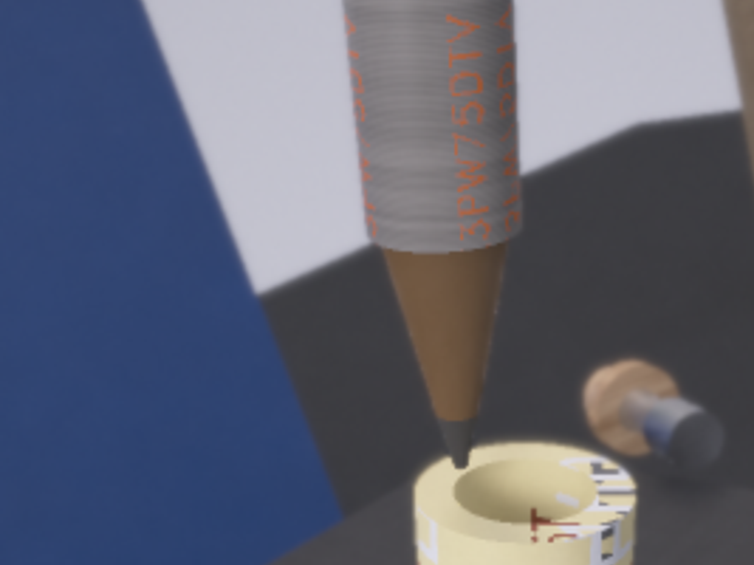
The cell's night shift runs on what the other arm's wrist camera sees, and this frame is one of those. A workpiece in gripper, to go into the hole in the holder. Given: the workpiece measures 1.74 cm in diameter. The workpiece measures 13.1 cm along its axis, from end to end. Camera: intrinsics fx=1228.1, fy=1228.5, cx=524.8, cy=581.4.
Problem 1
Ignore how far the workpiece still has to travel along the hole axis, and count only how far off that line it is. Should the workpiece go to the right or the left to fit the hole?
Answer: It should go to the right.

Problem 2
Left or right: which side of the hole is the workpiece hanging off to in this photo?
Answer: left

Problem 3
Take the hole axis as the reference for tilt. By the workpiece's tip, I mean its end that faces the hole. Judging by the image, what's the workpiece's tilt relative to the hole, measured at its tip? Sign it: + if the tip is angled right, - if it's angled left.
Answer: 2°

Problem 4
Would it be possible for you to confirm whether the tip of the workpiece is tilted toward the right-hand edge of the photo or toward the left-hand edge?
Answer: It is tilted toward the right-hand edge.

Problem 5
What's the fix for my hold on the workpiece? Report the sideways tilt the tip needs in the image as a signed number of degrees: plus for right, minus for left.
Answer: -2°

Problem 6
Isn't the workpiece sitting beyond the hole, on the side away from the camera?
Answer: Yes

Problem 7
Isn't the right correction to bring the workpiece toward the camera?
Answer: Yes

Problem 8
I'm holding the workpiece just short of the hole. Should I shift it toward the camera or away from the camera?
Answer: I should shift it toward the camera.
